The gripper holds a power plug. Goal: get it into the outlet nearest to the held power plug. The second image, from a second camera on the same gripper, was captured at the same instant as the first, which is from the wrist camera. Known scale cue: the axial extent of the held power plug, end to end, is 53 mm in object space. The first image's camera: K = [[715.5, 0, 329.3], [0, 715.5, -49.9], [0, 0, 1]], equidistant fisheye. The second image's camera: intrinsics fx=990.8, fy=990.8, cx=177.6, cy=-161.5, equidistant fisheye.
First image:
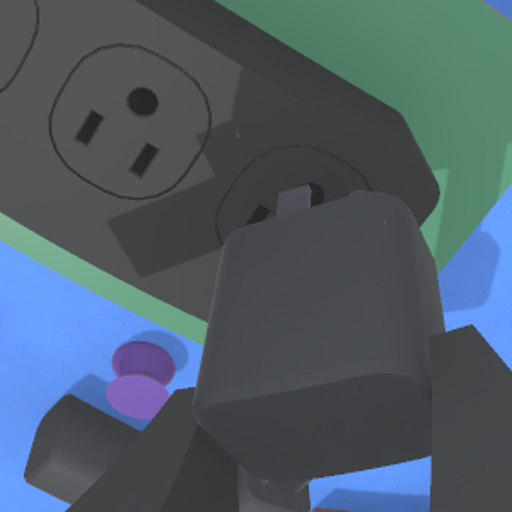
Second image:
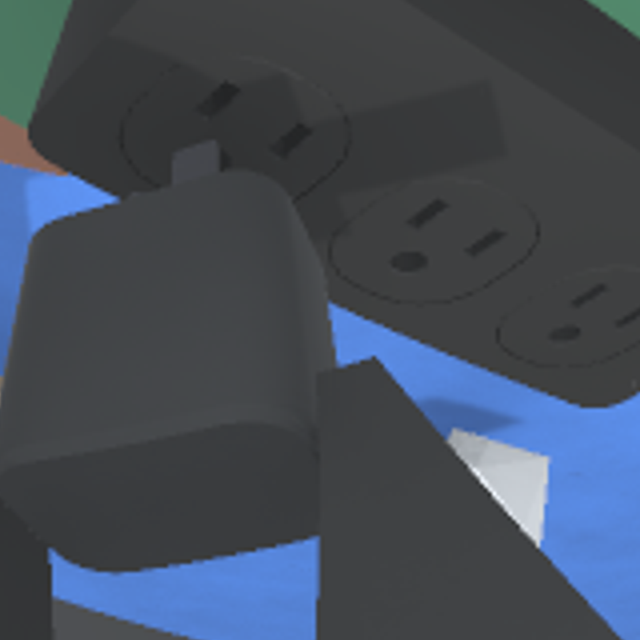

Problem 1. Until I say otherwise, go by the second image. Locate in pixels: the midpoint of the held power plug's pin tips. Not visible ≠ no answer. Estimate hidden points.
(179, 190)
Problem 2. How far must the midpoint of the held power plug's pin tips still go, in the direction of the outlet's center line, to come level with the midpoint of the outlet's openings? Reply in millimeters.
5.4 mm
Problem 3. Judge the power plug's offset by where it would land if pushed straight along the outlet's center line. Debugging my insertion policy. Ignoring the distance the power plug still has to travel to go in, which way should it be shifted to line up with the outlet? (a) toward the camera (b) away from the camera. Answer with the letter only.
a
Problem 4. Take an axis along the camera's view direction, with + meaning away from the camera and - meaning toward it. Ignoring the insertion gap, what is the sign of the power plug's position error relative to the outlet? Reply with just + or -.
+
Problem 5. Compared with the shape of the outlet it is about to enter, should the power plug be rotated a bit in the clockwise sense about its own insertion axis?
No
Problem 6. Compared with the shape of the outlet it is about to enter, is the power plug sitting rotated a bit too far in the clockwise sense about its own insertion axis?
Yes
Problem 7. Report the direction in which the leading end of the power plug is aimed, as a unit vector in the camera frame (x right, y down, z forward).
[0.01, -0.34, 0.94]
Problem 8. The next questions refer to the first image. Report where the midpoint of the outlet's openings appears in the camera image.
(295, 217)
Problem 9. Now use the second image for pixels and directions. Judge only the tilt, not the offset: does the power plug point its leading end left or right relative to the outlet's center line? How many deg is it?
left, 6 degrees
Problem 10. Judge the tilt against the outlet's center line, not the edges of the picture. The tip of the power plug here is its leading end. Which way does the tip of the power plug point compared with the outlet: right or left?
Left
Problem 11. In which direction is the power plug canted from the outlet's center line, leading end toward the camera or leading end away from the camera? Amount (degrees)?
away, 10 degrees
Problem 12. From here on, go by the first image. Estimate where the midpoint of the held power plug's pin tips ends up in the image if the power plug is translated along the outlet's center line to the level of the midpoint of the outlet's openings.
(328, 192)
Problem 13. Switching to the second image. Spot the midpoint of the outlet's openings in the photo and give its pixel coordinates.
(233, 141)
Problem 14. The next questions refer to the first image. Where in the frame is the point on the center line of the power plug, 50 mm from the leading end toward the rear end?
(327, 416)
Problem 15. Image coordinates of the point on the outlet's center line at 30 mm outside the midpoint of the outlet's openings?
(306, 305)
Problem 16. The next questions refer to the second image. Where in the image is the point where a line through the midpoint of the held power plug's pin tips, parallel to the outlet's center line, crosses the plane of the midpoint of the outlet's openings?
(184, 163)
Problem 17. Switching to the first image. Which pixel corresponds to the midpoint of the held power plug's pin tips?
(331, 205)
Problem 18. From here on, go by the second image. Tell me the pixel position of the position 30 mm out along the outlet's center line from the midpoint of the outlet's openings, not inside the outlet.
(209, 315)
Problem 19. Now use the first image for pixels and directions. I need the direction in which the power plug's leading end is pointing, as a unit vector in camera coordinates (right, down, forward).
[0.01, -0.34, 0.94]
